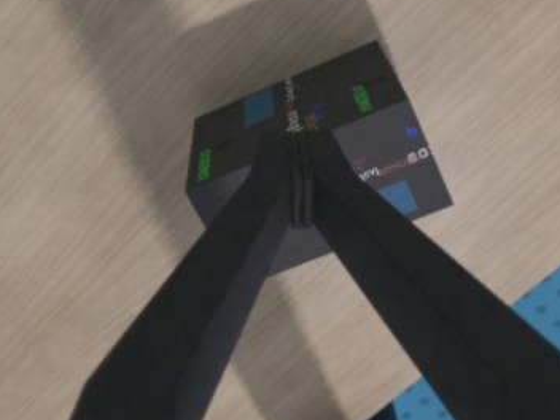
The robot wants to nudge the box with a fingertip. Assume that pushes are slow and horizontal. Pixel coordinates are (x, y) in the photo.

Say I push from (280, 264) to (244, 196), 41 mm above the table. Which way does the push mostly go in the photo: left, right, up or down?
up

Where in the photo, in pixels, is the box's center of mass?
(311, 157)

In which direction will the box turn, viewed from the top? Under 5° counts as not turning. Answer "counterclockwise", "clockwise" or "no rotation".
clockwise
